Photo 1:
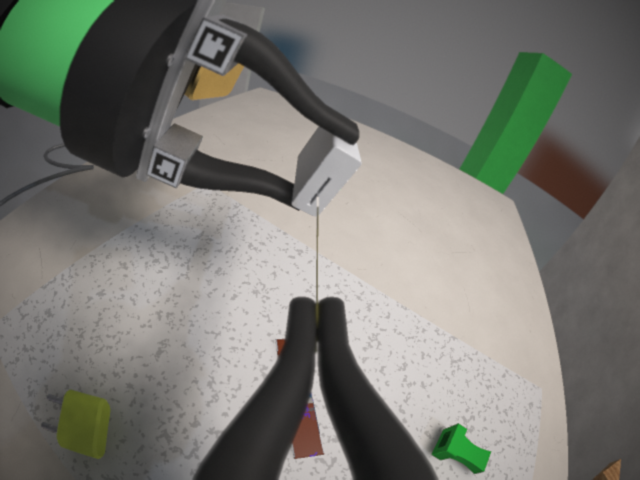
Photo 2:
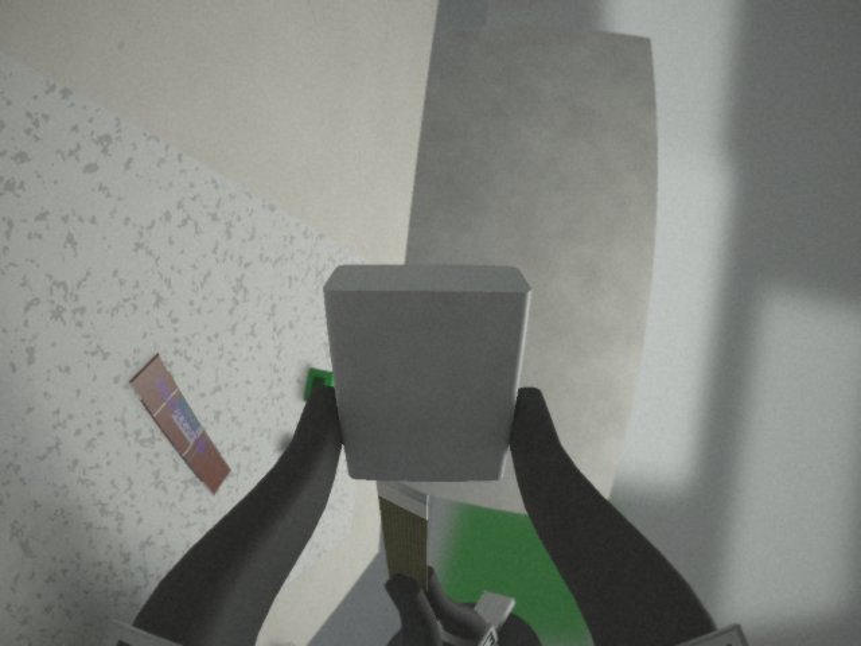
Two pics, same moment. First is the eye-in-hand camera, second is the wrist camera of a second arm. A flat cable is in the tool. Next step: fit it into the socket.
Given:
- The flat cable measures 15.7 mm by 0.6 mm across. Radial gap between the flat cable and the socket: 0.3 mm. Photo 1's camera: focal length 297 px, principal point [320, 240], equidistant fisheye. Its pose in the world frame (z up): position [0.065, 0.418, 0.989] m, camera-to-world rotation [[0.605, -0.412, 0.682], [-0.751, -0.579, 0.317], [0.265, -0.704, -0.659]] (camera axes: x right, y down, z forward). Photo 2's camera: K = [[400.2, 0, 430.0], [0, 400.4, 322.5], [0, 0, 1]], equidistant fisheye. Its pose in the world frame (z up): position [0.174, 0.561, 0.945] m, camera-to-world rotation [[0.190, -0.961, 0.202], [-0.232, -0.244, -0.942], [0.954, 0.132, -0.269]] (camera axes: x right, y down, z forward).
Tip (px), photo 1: [317, 206]
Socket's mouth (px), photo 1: [319, 191]
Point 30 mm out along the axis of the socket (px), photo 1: [318, 240]
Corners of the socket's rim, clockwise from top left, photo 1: [328, 177], [330, 179], [310, 205], [307, 204]
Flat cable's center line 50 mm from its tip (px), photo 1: [316, 311]
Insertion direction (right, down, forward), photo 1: [0.00, -0.69, 0.72]
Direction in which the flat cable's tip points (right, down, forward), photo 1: [0.00, -0.69, 0.72]
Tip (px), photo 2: [400, 482]
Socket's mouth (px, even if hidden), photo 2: [406, 460]
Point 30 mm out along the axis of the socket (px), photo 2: [409, 531]
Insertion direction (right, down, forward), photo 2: [0.01, -0.90, -0.44]
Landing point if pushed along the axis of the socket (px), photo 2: [399, 459]
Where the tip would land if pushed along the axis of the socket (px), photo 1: [317, 194]
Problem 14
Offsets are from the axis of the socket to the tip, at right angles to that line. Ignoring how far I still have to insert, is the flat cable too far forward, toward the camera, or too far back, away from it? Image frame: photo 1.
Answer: It's too far back.
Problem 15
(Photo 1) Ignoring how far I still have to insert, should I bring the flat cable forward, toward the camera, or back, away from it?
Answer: I should bring it forward.
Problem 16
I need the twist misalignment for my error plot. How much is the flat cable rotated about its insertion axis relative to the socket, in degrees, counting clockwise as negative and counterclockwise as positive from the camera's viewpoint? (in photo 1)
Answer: 31°
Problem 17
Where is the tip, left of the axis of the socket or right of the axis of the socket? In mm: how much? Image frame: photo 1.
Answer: Left, 0.6 mm
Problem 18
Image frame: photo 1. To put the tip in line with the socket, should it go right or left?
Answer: Right
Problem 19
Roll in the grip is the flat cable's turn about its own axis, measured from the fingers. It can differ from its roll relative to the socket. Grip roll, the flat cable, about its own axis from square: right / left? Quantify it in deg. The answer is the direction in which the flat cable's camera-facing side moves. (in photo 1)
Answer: Right, 1°
